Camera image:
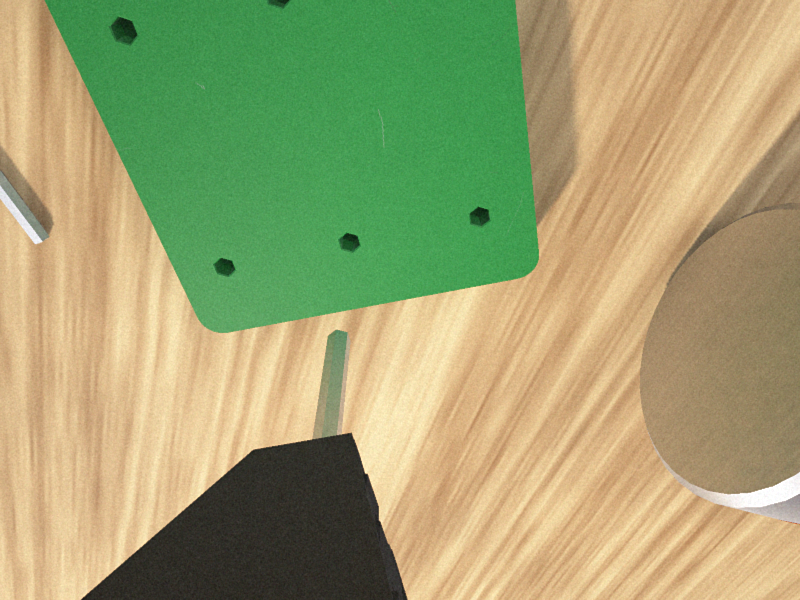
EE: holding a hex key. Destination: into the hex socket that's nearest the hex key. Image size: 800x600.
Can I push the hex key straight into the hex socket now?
Yes. It's lined up and straight, so slide it straight in.
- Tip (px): (339, 337)
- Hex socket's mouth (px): (349, 242)
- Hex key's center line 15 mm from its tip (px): (331, 397)
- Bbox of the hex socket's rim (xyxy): [339, 233, 359, 251]
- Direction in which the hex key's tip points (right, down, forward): [-0.01, -0.55, 0.84]
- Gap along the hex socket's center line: 35 mm
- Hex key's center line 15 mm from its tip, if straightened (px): (332, 397)
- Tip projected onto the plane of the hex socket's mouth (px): (349, 243)
